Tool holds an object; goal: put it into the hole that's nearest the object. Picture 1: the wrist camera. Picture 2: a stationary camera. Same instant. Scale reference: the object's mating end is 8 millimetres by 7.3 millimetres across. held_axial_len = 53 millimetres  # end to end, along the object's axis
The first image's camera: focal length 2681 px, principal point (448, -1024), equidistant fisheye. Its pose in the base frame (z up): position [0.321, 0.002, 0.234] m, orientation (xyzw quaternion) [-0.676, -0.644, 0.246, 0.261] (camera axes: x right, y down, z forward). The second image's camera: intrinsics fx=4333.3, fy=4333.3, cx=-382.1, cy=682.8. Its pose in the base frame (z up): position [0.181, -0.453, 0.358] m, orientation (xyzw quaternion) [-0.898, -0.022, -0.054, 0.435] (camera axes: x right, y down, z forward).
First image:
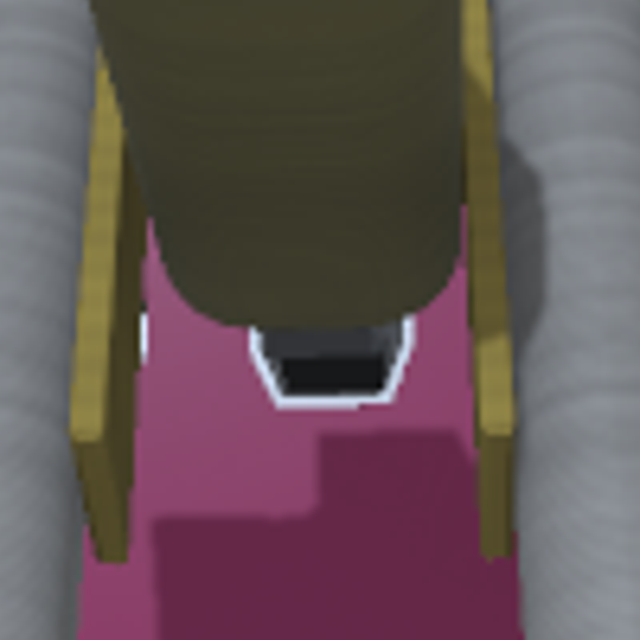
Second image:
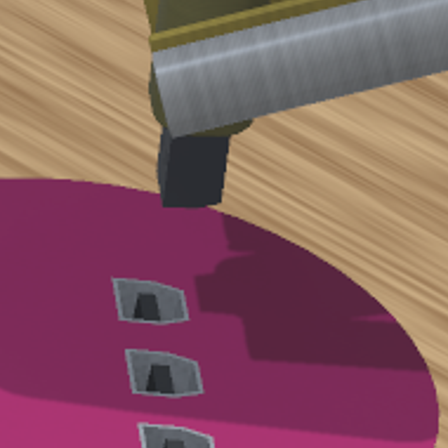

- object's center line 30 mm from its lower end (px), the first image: (292, 83)
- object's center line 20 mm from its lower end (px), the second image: (207, 48)
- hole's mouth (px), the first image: (330, 335)
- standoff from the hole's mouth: 16 mm
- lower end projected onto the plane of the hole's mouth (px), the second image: (162, 303)
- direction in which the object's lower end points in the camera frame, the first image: [0.00, 0.73, 0.68]
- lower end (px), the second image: (188, 191)
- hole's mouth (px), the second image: (150, 302)
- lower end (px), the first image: (321, 295)
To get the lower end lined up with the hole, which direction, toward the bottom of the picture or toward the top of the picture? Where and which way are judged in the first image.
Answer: up
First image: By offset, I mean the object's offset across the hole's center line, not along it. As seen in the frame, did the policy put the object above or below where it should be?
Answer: Below
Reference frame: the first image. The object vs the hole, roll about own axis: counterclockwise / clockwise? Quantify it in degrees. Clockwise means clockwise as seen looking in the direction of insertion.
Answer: clockwise, 1°
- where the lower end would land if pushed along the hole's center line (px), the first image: (331, 358)
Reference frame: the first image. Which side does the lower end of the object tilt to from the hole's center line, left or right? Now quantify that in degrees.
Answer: 0°
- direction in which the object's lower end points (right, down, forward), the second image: [-0.03, 0.78, 0.62]
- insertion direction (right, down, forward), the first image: [0.00, 0.67, 0.74]
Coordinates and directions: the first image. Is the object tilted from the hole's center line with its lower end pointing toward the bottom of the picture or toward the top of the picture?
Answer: down
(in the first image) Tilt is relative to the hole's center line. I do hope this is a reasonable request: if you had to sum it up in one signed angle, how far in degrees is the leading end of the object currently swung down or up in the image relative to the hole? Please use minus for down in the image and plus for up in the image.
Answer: -5°
